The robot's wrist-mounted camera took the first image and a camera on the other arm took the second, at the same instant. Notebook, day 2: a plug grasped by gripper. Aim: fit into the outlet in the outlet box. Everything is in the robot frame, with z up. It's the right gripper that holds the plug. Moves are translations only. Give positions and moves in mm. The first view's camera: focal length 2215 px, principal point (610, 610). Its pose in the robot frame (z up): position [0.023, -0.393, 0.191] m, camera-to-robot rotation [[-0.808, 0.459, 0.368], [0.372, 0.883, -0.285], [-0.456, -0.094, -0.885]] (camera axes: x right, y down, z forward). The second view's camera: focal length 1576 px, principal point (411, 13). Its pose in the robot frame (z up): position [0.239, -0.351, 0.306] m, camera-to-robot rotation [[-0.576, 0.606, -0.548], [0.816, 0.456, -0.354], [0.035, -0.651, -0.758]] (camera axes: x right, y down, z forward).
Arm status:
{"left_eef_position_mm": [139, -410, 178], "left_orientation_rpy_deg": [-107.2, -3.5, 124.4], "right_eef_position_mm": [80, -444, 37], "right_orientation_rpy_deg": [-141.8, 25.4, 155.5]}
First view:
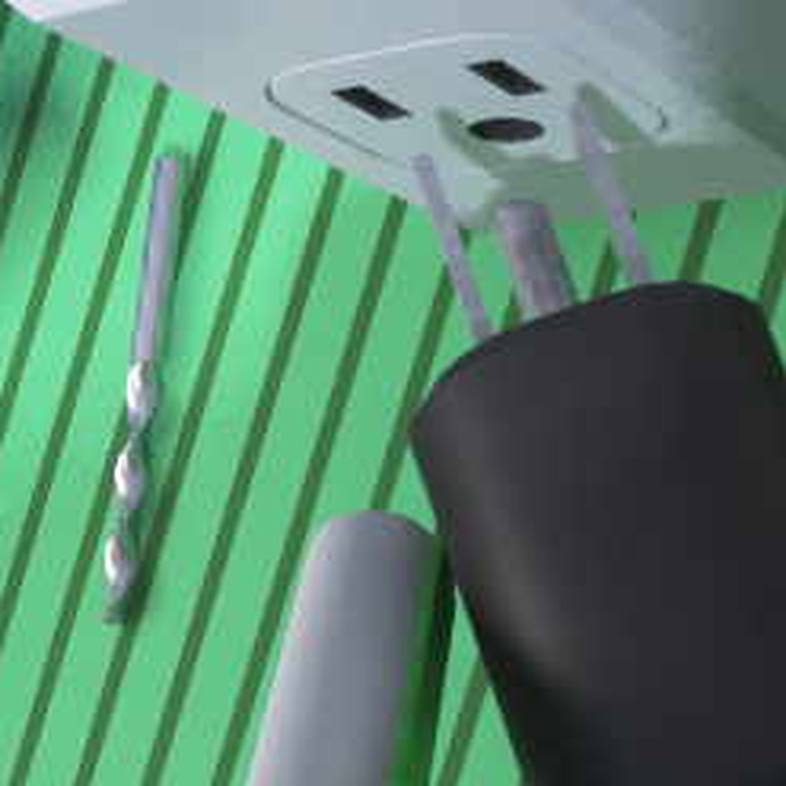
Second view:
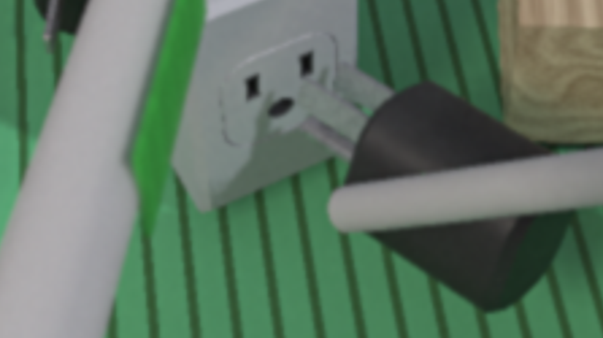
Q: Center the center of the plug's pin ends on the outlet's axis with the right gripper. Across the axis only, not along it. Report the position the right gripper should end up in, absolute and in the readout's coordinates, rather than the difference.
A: [84, -446, 36]

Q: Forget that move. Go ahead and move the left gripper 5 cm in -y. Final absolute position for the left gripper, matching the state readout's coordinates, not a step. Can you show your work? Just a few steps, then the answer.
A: Now at [139, -410, 178]
Move by [0, -50, 0]
x: 139 + 0 = 139
y: -410 - 50 = -460
z: 178 + 0 = 178
Answer: [139, -460, 178]
